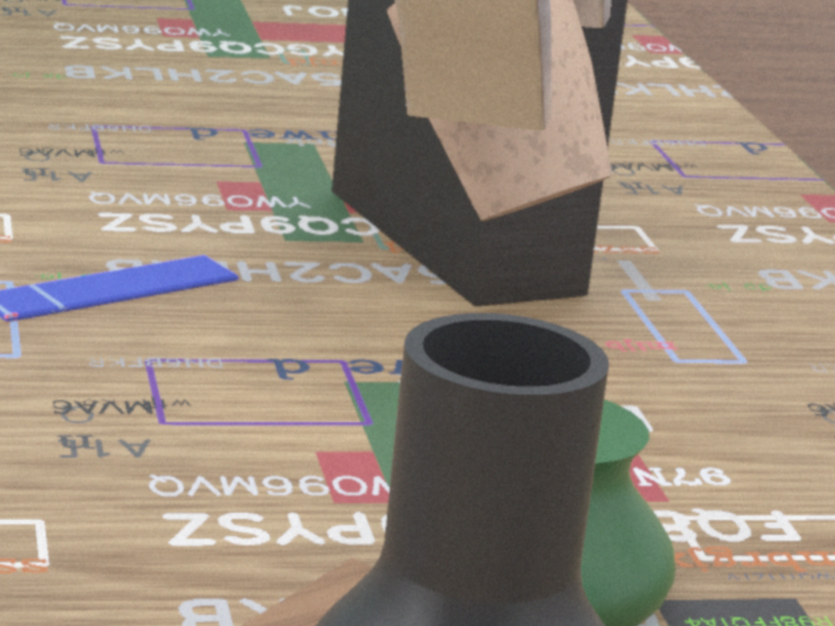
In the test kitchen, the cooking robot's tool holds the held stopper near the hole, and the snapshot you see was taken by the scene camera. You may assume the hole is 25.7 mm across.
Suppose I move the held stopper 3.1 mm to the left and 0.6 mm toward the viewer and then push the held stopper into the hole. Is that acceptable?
No. Tilt the held stopper's upper end 26° to the right and 21° toward the viewer, pivoting on its bottom. Then make that move, and push it straight in.
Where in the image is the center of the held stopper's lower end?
(546, 198)
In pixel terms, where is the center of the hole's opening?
(506, 352)
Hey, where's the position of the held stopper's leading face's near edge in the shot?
(536, 199)
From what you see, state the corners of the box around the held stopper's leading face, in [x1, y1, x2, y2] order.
[481, 175, 611, 220]
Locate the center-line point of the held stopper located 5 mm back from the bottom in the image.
(535, 166)
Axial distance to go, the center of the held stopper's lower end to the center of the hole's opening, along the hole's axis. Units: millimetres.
24.9 mm
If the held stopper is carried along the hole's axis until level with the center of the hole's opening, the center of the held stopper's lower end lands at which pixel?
(527, 353)
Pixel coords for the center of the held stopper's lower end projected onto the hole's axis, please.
(525, 197)
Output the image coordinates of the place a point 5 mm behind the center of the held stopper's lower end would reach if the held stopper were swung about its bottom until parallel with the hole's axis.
(550, 166)
